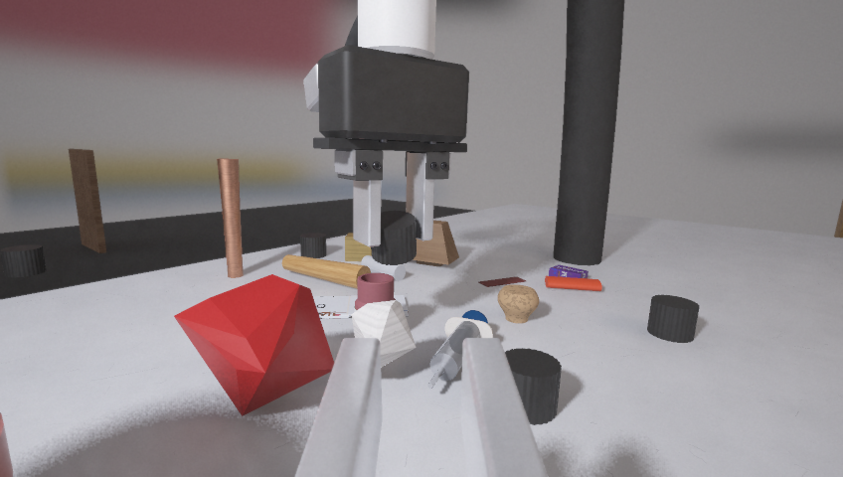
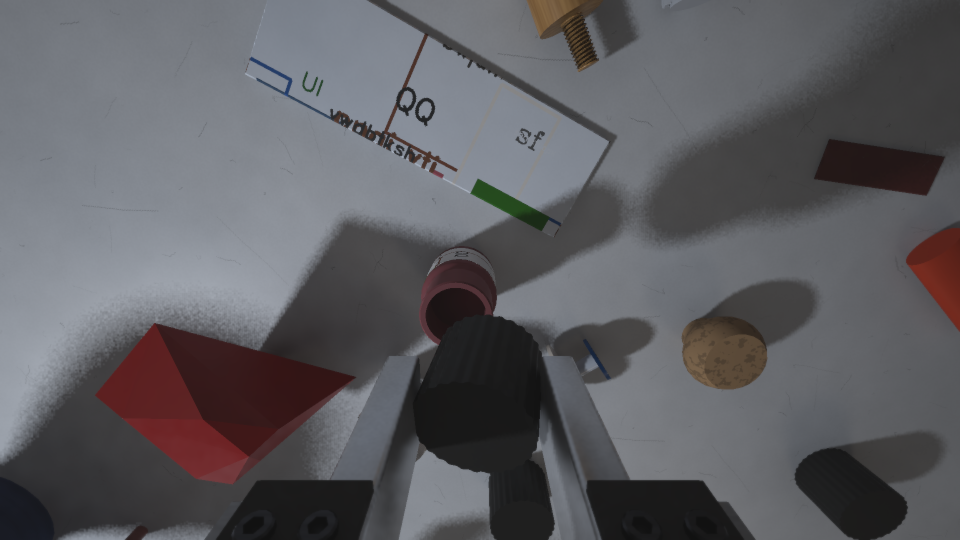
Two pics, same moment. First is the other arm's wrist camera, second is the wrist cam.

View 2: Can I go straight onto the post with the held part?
Not yet. Swing the held part's back end 10° to the right and 12° nearer to the camera, pivoting on its leading end. Shift the held part 1.09 cm to the left and 0.50 cm nearer to the camera. Then slide it straight on.
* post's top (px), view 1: [375, 277]
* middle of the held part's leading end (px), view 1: [394, 253]
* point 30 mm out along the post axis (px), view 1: [376, 233]
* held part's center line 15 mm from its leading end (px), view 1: [393, 233]
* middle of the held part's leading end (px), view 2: [490, 357]
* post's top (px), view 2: [456, 316]
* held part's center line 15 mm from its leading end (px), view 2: [480, 397]
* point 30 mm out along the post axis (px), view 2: [448, 365]
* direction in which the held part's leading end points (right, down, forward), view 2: [0.19, -0.46, 0.87]
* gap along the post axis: 1.64 cm
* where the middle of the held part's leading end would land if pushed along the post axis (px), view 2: [488, 332]
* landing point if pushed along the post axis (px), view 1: [393, 277]

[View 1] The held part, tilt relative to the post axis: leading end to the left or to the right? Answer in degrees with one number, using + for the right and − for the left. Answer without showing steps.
+4

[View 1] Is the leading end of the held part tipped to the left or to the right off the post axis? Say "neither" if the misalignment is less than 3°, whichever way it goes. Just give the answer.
right
